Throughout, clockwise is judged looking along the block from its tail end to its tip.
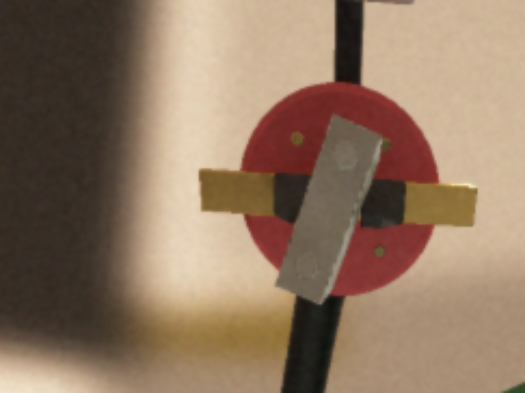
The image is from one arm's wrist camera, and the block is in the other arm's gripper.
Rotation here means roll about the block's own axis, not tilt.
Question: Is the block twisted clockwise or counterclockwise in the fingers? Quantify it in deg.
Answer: Counterclockwise, 19 deg

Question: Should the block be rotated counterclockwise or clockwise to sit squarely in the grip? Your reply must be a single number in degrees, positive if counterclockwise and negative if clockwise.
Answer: -19
